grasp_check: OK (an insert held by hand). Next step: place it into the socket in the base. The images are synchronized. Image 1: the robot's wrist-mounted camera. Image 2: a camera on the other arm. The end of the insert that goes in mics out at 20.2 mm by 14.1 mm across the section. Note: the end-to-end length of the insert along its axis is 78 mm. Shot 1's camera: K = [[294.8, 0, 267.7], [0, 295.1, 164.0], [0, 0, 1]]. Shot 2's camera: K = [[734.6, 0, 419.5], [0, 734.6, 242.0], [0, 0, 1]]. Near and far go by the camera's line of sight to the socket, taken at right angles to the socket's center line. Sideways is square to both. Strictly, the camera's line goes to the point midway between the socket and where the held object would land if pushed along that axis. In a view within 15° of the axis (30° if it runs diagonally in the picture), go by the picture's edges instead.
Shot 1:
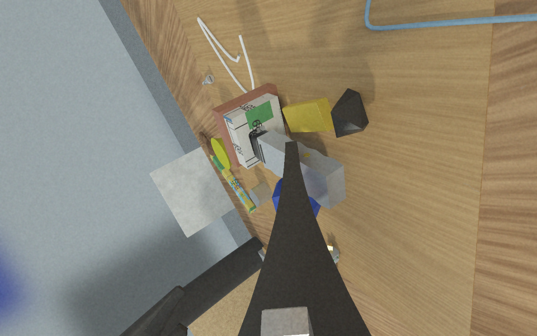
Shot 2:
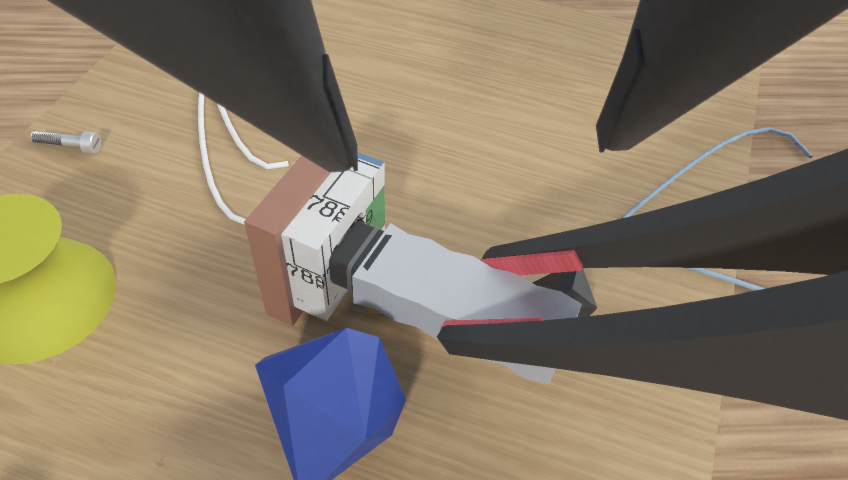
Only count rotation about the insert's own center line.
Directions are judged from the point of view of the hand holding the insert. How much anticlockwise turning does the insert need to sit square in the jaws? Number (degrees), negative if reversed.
0
